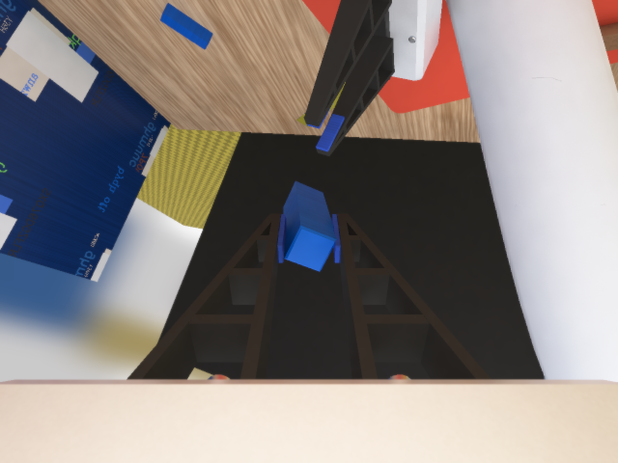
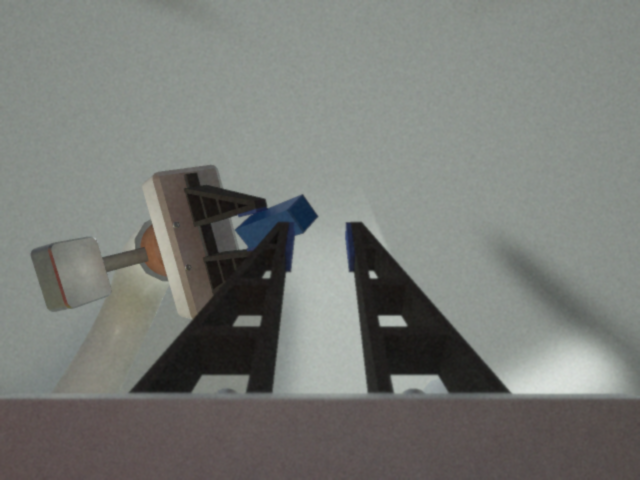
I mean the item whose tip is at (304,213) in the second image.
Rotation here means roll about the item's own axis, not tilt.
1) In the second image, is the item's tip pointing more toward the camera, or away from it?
Toward
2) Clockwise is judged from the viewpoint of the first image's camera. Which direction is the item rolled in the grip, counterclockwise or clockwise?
Clockwise
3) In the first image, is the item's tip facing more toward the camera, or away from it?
Away
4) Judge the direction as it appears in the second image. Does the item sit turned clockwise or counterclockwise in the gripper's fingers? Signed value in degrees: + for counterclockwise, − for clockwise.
25
